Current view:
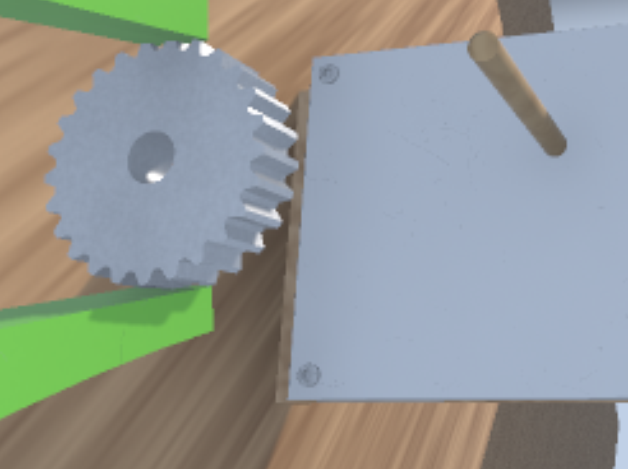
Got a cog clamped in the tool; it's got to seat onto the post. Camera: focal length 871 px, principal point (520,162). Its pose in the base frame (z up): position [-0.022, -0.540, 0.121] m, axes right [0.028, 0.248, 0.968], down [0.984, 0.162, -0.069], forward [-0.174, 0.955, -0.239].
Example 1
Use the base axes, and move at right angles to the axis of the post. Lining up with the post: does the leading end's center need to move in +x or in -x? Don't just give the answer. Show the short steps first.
Move right ≈ 26.4 mm, along [0.00, 0.00, 1.00]
Move down in the image ≈ -31.2 mm, along [0.99, -0.11, 0.00]
x: 26.4 × 0.0 + -31.2 × 0.99 = -30.9 mm
Answer: -x
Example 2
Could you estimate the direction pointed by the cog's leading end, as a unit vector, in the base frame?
[0.08, 1.00, 0.02]
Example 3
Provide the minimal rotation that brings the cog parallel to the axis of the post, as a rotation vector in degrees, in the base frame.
[-1, 0, -2]
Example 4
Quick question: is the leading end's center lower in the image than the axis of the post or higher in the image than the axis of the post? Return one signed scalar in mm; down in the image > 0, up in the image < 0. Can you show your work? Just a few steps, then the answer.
Leading end at (191,171), post at (481,43)
Gap along the axis ≈ 37.9 mm
Pushed straight on, it lands at (327,231)
Its miss has a component of 175.9 px down in the image
Scale that way ≈ 5.64 px/mm
Offset = 175.9 / 5.64 = 31.2 mm
Answer: 31.2
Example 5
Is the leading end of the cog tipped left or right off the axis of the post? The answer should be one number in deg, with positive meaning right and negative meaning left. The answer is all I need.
1
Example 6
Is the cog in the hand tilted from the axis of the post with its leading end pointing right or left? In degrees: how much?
1 degree right
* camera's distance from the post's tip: 14.9 cm
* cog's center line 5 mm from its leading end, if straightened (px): (166,161)
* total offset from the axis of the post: 40.9 mm
